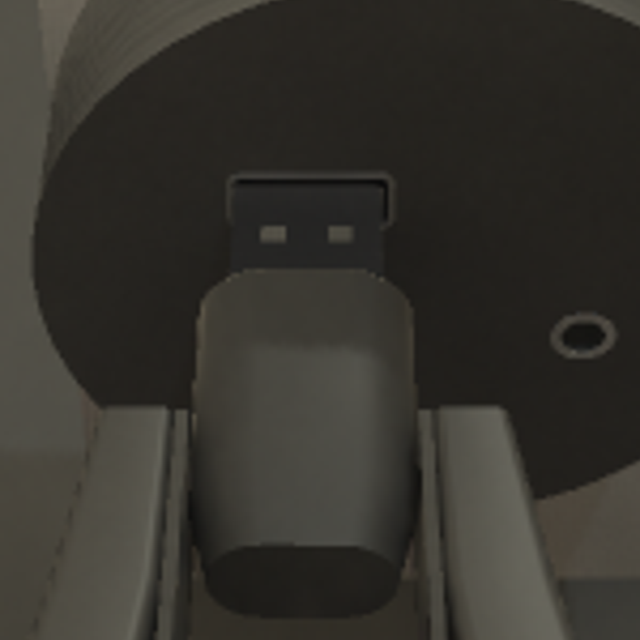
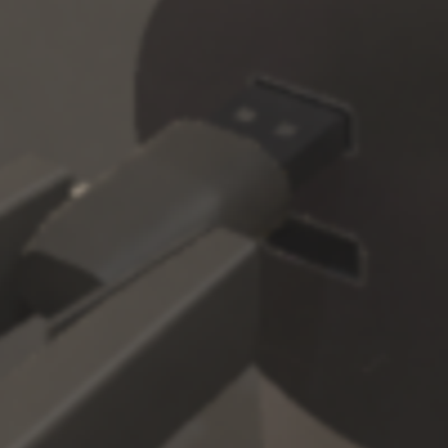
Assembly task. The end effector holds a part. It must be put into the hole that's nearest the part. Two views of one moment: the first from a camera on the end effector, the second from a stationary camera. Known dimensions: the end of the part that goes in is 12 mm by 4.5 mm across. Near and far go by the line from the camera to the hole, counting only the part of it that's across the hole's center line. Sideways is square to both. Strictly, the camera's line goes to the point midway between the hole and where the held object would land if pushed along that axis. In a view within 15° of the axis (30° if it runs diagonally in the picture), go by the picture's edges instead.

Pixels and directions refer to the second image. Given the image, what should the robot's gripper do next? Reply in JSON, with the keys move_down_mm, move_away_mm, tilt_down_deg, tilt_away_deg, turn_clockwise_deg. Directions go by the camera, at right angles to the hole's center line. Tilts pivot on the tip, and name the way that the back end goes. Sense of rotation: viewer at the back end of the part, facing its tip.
{"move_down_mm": 0.1, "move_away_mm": -0.3, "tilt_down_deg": 0, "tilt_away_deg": 0, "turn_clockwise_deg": 0}
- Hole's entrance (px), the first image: (310, 201)
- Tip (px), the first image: (307, 204)
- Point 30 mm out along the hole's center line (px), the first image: (309, 493)
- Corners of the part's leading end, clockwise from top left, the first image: (233, 183), (381, 184), (380, 224), (234, 223)
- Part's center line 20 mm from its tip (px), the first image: (304, 389)
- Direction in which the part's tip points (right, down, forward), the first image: [0.01, -0.63, 0.77]
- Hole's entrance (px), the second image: (302, 114)
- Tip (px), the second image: (299, 115)
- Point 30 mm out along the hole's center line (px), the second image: (122, 257)
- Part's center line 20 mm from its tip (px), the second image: (180, 208)
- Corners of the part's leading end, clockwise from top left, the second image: (252, 81), (345, 113), (347, 150), (255, 117)
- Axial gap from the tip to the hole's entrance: 0.2 mm
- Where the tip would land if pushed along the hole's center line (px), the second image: (300, 114)
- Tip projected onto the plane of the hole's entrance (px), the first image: (307, 202)
